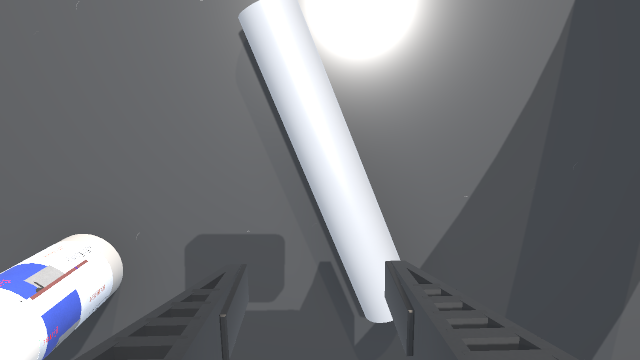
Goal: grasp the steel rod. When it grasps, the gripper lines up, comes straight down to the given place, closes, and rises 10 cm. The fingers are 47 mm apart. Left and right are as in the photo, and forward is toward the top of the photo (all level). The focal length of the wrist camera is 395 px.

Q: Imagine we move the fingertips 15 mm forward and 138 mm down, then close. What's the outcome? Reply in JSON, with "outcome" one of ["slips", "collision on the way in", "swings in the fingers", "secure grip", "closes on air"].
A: {"outcome": "collision on the way in"}
